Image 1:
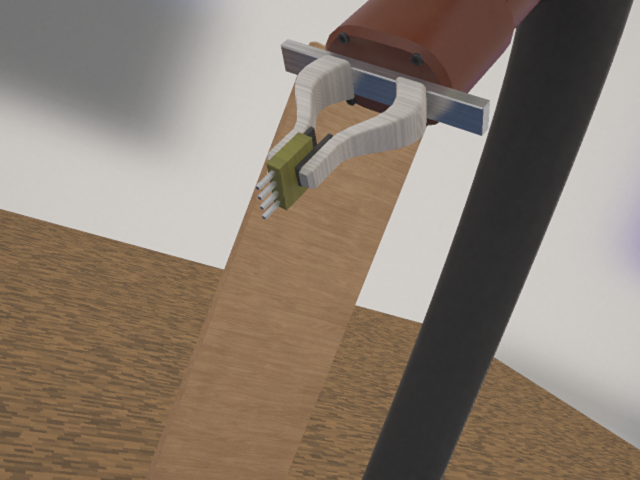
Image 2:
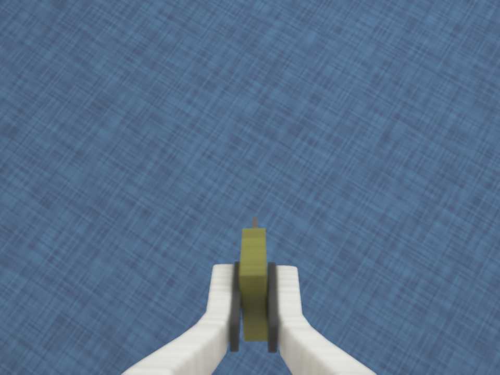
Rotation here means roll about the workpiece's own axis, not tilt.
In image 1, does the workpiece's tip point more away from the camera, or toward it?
toward

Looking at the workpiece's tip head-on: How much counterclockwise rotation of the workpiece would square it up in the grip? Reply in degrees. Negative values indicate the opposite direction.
3

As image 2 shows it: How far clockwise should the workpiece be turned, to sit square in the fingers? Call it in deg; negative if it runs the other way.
3
